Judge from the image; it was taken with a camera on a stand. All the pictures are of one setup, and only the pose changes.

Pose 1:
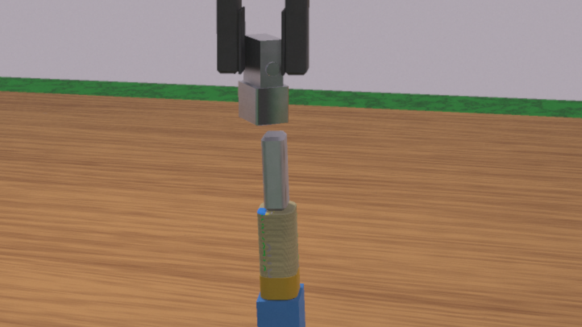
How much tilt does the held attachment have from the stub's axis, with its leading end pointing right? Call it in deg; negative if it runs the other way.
-2.4

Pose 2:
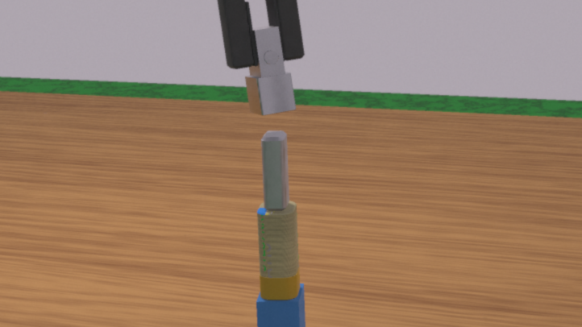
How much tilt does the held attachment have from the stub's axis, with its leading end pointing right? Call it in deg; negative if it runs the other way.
5.8

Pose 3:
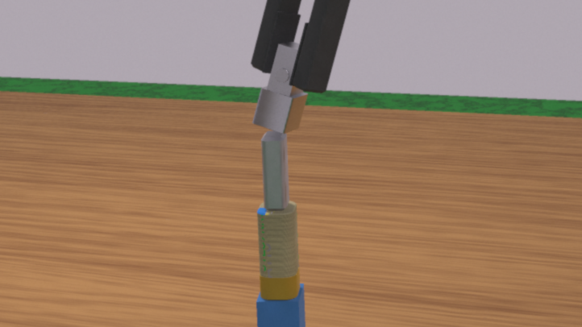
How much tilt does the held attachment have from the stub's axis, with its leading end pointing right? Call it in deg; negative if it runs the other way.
-16.7

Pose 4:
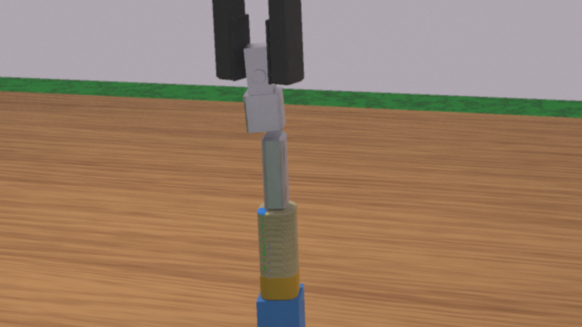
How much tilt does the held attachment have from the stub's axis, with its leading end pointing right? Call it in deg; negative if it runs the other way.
3.5

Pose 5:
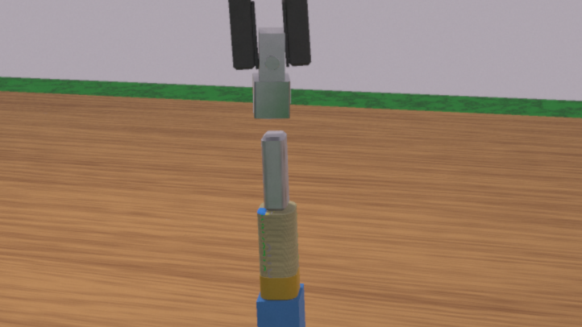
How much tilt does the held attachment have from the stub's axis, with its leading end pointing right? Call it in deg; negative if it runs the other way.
-2.4

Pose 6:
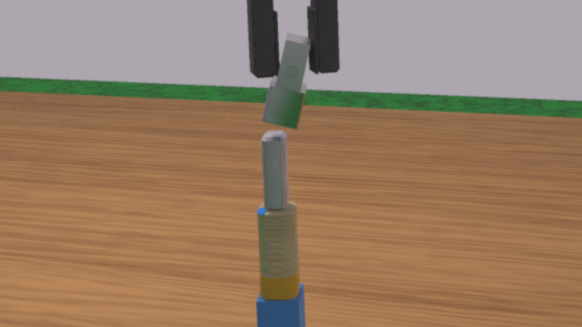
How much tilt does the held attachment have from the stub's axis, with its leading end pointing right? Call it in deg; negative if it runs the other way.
-14.6

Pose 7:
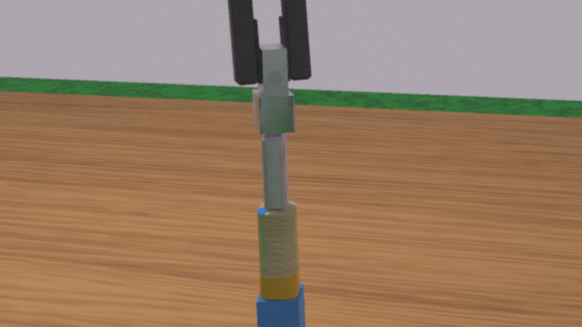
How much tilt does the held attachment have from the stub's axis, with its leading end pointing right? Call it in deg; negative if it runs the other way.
-0.1

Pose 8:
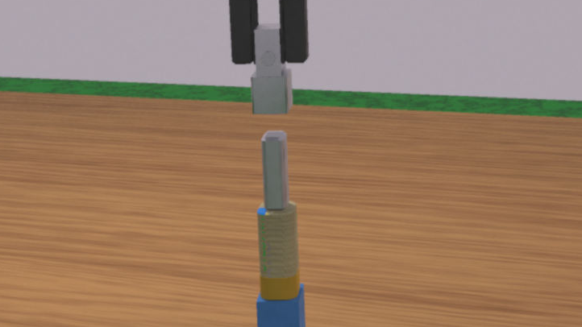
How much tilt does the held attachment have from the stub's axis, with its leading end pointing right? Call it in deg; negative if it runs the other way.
0.0
